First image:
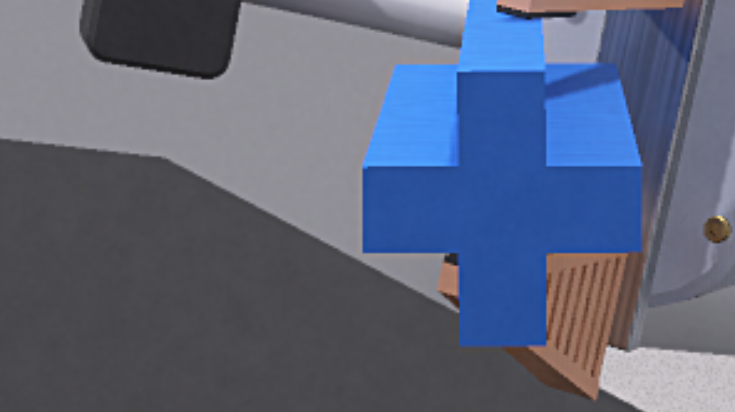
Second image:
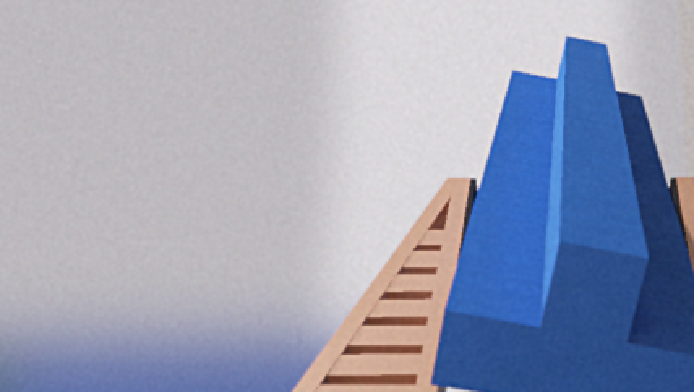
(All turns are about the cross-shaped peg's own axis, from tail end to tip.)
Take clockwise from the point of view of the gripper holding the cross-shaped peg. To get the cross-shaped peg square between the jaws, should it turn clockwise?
No
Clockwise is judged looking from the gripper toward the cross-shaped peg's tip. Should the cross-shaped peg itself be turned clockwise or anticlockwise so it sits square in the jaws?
Anticlockwise
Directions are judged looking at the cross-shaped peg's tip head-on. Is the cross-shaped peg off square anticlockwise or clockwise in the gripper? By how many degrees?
12.1° anticlockwise
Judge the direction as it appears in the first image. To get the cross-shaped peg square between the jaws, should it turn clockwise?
Yes
